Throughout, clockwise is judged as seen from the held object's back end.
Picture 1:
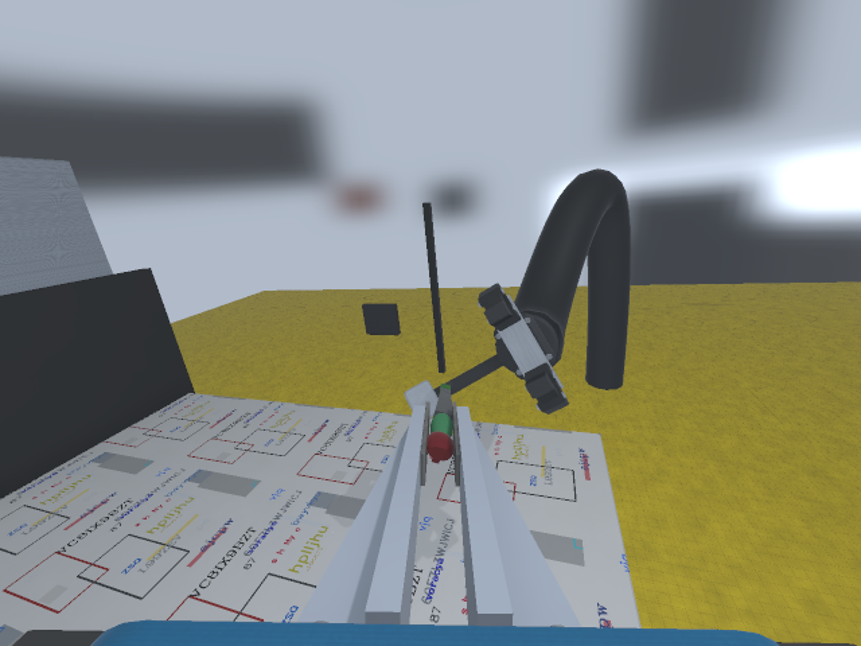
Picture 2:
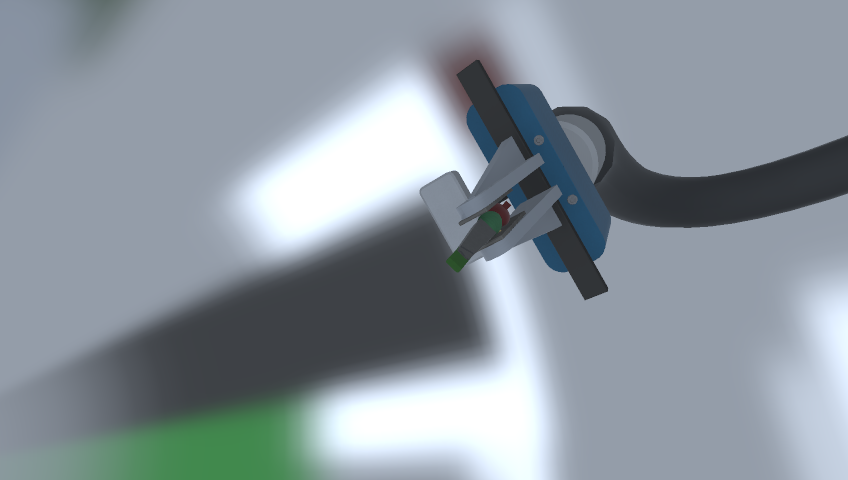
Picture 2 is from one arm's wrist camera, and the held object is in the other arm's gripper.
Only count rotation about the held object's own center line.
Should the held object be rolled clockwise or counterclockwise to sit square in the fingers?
counterclockwise
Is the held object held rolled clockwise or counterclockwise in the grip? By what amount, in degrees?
clockwise, 17°
